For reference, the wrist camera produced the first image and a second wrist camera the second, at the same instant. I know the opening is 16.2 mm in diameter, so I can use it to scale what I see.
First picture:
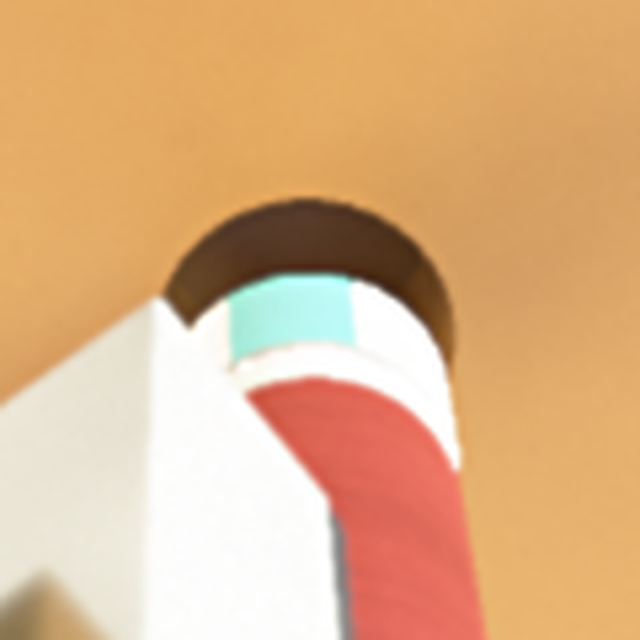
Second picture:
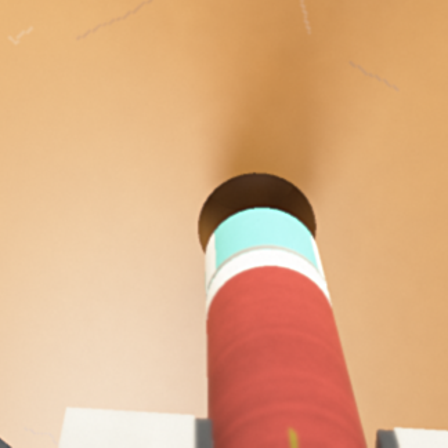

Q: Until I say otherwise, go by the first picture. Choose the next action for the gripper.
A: It's lined up and straight, so push it straight in.
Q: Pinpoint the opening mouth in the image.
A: x=304, y=340
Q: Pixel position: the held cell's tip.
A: x=305, y=403
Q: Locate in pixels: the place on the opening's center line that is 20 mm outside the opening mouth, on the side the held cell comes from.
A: x=315, y=500
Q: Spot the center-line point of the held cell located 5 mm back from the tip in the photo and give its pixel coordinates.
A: x=308, y=443
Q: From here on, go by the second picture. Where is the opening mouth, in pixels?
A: x=256, y=228
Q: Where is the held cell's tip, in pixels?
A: x=261, y=259
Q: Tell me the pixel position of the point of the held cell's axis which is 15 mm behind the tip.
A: x=271, y=335
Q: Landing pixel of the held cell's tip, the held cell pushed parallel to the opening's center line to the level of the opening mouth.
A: x=257, y=226
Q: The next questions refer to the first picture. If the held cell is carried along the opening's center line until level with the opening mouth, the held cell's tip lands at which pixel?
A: x=301, y=342
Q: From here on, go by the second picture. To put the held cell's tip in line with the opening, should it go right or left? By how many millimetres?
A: 0.0 mm
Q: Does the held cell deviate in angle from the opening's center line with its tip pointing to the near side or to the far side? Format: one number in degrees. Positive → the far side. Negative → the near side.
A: 0
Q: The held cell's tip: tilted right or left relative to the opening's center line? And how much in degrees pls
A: 0°
